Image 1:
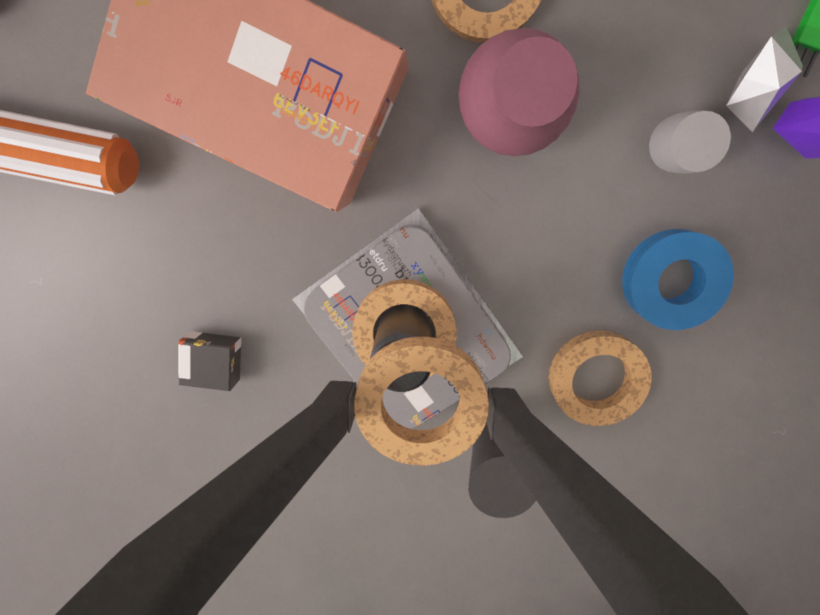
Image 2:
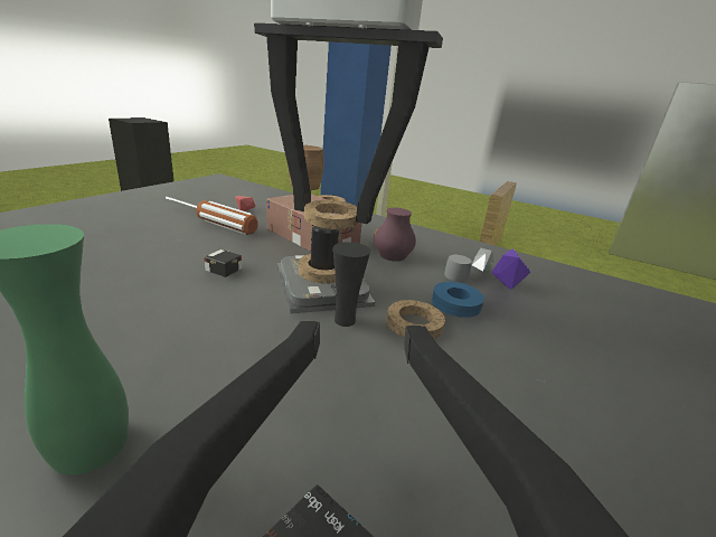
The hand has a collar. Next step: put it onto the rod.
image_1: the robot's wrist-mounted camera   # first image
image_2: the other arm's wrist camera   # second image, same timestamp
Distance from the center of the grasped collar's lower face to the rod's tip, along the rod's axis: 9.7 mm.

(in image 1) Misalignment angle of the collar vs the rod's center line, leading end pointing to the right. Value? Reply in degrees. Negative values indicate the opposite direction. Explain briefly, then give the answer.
Leading end at (421,396)
10 mm back along its center line: (421,411)
If it were straight, that would be at (420,410)
The difference has a component of 0.4 px to the right
At about 3.26 px/mm, that's 0.4 / 3.26 = 0.1 mm
Its tail end leans asin(0.1 / 10) = 1° that way, so its leading end points to the left
Answer: -1
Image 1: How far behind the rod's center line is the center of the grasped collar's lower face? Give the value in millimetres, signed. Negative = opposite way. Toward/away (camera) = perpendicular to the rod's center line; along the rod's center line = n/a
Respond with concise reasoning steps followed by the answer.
Image 1: leading end at (421,396), rod at (400,365)
Image 2: leading end at (331,218), rod at (325,226)
Let g be the gap along the axis, d the offset away from image 1's camera, and s the offset to the right in image 1
s ≈ 7.4 mm
In image 1 it looks 9.1 mm out along the axis: 0.38 g + 0.92 d - 0.05 s = 9.1
In image 2 it looks 6.1 mm out along the axis: 0.94 g - 0.31 d - 0.14 s = 6.1
Solving: g = 9.7 mm, d = 6.3 mm
Answer: +6.3
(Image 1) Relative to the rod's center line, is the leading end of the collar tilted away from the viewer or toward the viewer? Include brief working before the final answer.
If it were straight, the collar would be seen about 25° from end-on
It's seen about 28° from end-on
Its tail end leans 28 - 25 = 3° away from the viewer, so its leading end points toward the viewer
Answer: toward
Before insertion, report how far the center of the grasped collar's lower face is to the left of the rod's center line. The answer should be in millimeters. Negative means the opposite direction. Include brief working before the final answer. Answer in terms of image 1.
Leading end at (421,396), rod at (400,365)
Gap along the axis ≈ 9.7 mm
Pushed straight on, it lands at (421,383)
Its miss has a component of 21.8 px to the right
Scale that way ≈ 2.93 px/mm
Offset = 21.8 / 2.93 = 7.4 mm
Answer: -7.4
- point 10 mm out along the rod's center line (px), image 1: (399,377)
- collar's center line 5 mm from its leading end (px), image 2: (332,212)
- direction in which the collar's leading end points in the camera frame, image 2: [-0.09, 0.88, 0.47]
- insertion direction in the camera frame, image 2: [-0.09, 0.90, 0.43]
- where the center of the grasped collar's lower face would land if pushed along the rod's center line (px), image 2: (330,230)
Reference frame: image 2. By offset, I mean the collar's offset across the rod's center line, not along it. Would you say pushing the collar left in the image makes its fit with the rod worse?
No
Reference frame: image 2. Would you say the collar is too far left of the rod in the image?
No
